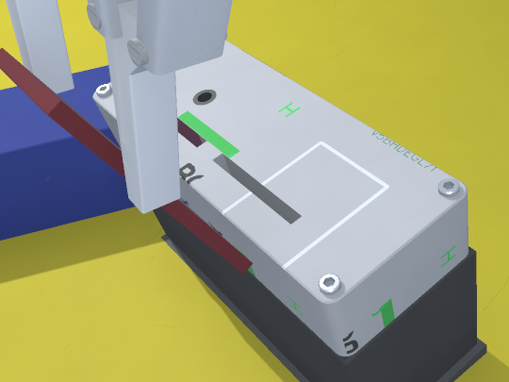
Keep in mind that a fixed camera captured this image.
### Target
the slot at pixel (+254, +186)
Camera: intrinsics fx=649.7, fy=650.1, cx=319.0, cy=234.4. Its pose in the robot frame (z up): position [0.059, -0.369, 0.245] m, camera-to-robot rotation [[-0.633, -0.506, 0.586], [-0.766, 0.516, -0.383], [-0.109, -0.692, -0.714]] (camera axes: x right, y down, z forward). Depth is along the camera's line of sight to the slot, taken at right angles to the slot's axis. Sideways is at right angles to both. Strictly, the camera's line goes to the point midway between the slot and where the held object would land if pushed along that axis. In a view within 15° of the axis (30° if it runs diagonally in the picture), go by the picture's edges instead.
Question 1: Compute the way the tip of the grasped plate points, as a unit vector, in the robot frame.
[-0.12, -0.39, -0.91]

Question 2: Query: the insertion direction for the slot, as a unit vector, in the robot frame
[0.00, -0.10, -1.00]

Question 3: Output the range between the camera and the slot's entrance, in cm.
22.6 cm

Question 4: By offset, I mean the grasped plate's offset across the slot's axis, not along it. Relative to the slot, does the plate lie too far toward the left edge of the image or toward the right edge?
It lies too far toward the left edge.

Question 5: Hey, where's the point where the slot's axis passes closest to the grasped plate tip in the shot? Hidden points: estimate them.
(250, 176)

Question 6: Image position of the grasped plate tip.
(210, 234)

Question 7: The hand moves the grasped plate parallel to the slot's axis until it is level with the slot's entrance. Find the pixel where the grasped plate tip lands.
(214, 244)

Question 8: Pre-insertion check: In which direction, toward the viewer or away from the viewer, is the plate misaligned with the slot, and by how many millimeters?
Toward the viewer, 18.2 mm

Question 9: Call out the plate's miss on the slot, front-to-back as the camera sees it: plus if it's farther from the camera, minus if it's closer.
-18.2 mm

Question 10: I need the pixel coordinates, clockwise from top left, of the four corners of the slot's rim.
(212, 160), (222, 153), (301, 216), (290, 224)

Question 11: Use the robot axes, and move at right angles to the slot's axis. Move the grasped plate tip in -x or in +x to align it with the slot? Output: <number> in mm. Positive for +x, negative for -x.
+10.9

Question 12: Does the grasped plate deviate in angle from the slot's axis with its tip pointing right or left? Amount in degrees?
right, 18°

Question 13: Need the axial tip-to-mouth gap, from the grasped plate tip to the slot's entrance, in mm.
4.8 mm

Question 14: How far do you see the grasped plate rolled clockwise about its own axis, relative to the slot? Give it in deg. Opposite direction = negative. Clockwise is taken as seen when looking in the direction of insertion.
0

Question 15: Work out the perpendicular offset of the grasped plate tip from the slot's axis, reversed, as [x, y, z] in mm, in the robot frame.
[10.9, -24.3, 2.4]
